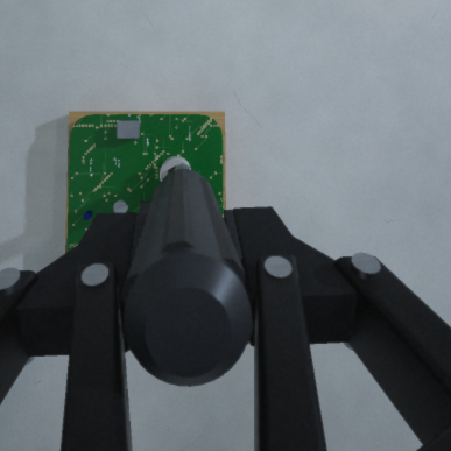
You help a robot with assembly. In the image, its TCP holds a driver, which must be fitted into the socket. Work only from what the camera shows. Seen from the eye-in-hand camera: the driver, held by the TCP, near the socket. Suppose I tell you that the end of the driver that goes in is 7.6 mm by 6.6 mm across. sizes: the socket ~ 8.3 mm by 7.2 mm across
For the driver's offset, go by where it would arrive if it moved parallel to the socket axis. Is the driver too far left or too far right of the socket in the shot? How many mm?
Right, 3 mm

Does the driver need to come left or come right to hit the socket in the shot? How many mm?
Left, 3 mm

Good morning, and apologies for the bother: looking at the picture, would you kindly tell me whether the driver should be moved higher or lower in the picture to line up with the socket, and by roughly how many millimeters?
Lower, by 2 mm

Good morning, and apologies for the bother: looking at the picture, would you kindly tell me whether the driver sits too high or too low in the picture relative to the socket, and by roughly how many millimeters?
Too high, by 2 mm
